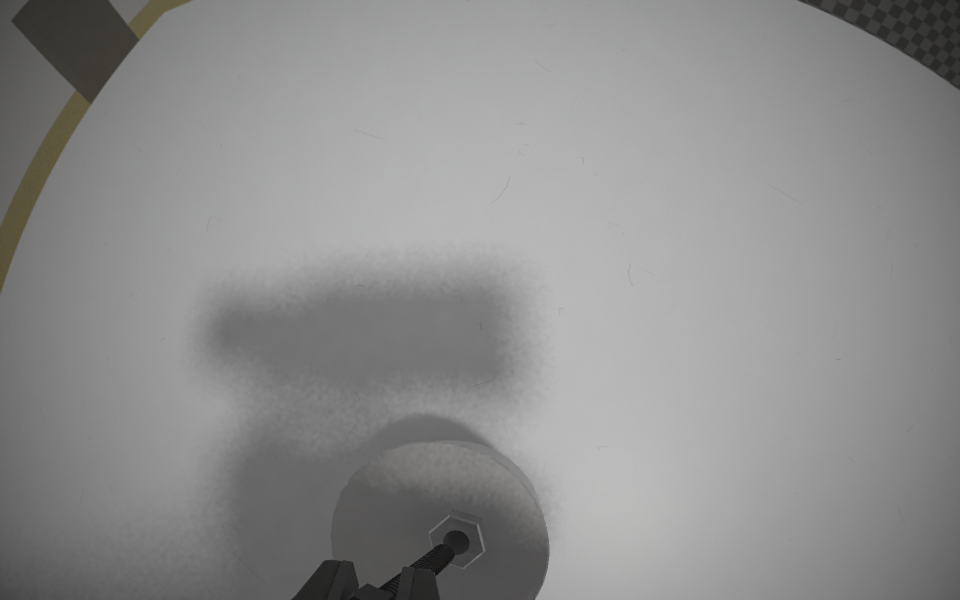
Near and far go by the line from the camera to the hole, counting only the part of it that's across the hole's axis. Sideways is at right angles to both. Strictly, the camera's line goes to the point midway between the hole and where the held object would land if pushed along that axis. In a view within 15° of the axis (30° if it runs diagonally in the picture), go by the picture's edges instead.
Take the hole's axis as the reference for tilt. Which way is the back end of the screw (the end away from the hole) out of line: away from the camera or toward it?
Away from the camera

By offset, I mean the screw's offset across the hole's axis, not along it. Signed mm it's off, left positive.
1 mm

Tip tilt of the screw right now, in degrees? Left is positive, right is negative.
-6°
